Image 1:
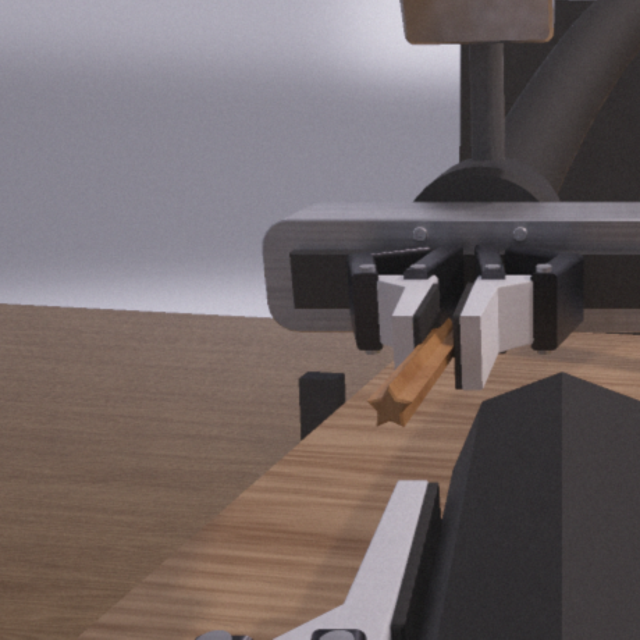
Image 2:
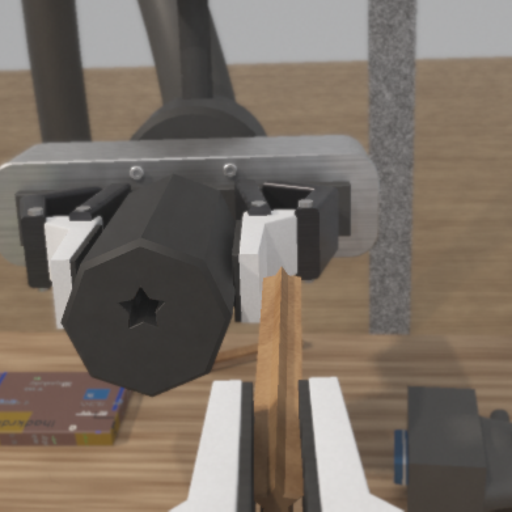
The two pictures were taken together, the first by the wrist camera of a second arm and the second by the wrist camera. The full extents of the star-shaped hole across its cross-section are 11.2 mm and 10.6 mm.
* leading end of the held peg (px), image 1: (389, 409)
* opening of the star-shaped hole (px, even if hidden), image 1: (565, 450)
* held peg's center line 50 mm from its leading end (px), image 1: (437, 349)
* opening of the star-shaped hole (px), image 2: (142, 309)
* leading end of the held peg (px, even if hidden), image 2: (282, 281)
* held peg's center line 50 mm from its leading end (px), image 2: (277, 428)
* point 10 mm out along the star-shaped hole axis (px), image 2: (135, 326)
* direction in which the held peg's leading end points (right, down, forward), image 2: [0.02, -0.43, 0.90]
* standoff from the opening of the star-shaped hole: 3.3 mm
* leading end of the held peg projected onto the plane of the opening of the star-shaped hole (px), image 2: (281, 276)
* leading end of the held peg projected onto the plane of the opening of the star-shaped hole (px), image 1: (385, 417)

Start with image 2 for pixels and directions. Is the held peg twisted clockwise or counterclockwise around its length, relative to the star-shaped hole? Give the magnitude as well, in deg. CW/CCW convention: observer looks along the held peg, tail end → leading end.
0°

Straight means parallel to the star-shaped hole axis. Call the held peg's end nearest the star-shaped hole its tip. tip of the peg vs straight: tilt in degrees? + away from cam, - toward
-11°

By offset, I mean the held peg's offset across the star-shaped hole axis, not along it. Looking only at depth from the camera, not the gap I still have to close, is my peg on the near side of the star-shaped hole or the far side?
It's on the near side.

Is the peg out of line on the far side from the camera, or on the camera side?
On the camera side, 14.3 mm.

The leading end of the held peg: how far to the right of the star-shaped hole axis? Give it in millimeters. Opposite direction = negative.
31.9

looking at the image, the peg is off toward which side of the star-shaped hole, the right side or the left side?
the right side

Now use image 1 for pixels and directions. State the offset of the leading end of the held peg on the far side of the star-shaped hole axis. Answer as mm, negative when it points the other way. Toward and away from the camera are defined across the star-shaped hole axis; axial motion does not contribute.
-0.5
